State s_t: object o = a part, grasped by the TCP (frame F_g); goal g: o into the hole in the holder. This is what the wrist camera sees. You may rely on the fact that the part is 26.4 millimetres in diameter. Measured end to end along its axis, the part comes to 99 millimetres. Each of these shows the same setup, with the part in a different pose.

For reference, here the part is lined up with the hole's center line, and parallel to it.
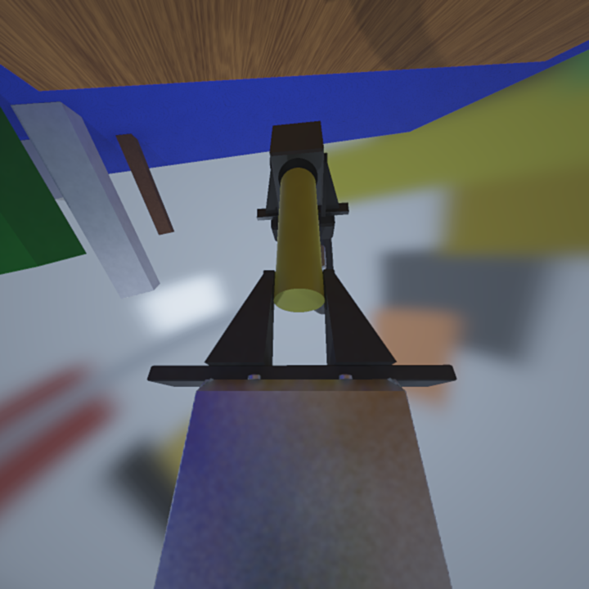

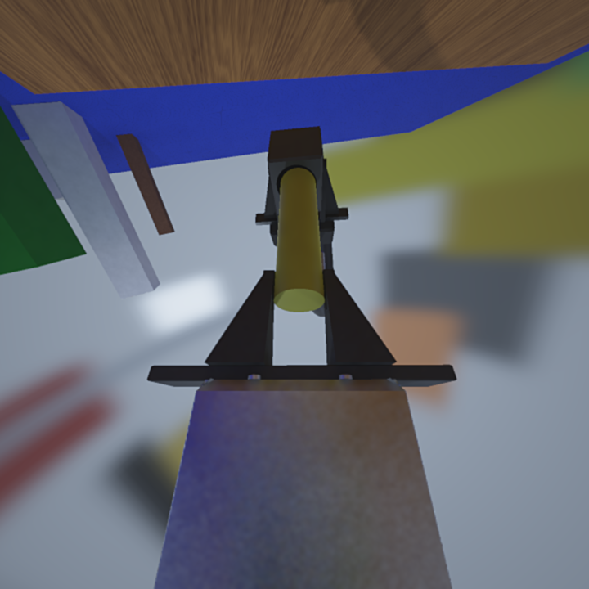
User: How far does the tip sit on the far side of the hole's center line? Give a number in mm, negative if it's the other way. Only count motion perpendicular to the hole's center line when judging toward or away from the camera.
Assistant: 0
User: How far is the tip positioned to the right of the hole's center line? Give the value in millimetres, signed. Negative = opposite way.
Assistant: 1
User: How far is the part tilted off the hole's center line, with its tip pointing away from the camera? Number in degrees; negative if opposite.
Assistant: 0

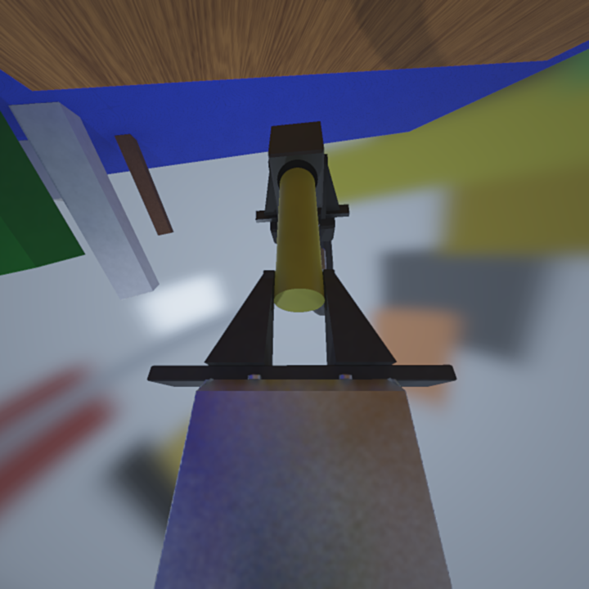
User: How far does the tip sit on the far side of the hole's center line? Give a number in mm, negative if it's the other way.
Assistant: 2
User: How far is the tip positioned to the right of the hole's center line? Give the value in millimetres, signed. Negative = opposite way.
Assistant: 0
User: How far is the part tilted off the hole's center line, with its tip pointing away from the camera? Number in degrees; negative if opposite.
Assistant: 0

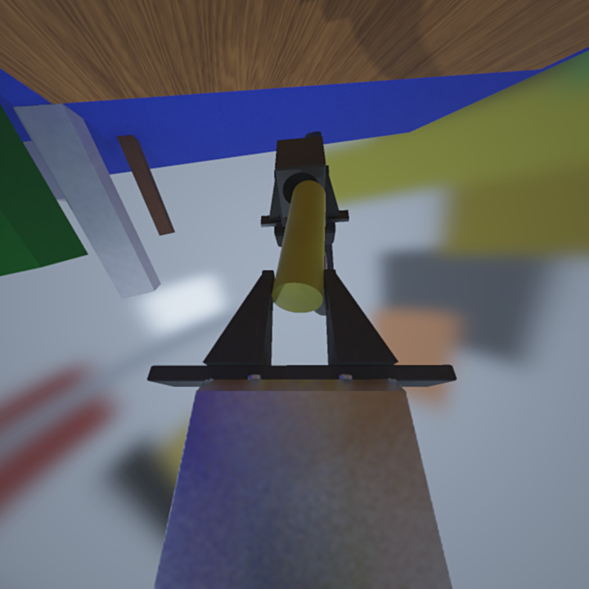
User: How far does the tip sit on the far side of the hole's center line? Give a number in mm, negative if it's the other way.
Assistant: -1
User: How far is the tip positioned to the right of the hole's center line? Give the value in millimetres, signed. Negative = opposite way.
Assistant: 6
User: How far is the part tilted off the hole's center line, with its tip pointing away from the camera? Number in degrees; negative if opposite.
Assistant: 7

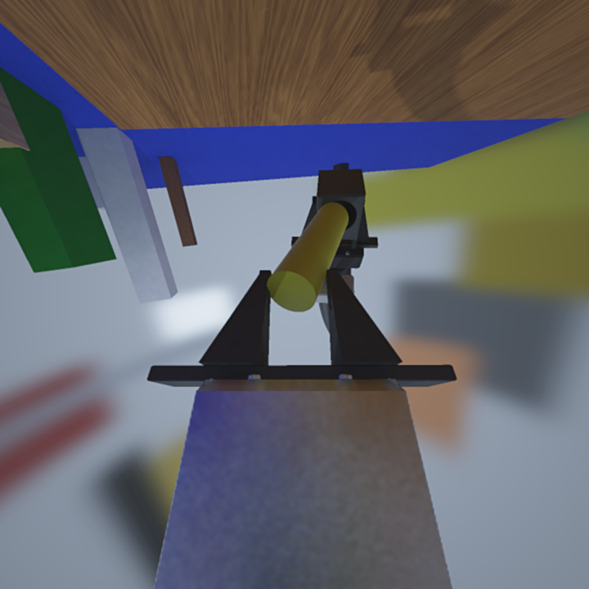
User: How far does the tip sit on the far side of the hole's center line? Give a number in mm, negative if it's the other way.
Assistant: -4
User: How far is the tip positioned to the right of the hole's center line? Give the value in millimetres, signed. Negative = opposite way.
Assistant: -5
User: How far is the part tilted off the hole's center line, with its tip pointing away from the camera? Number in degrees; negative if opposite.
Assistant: 15

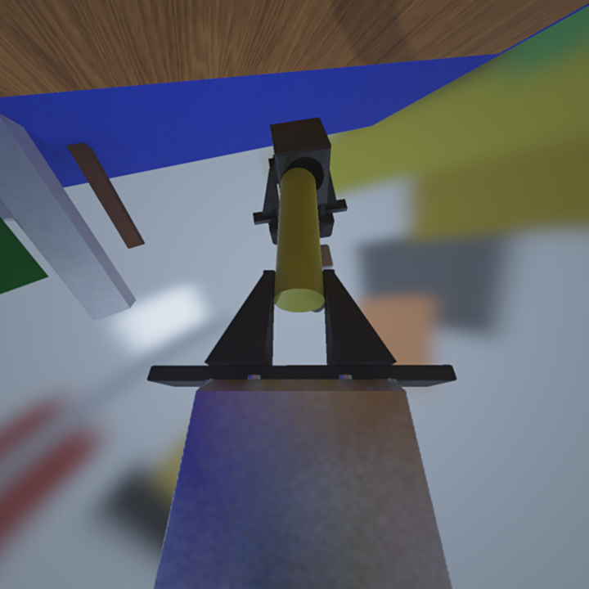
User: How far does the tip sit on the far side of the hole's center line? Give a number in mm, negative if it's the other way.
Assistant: 2
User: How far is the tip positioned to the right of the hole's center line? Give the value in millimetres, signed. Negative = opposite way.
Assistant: -5
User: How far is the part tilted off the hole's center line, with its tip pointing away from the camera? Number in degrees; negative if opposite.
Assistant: 2

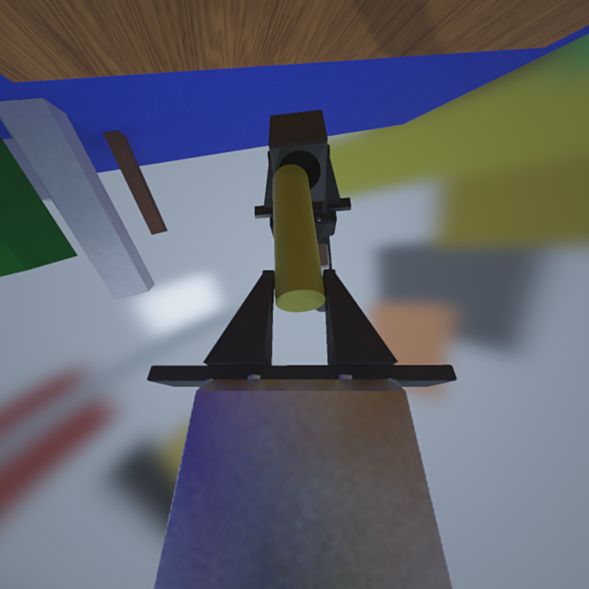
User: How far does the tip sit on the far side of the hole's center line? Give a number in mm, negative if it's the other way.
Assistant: 6
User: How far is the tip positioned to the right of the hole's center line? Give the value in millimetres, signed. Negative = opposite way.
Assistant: -7
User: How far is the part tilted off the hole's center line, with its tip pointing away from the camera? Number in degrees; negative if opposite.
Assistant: -1
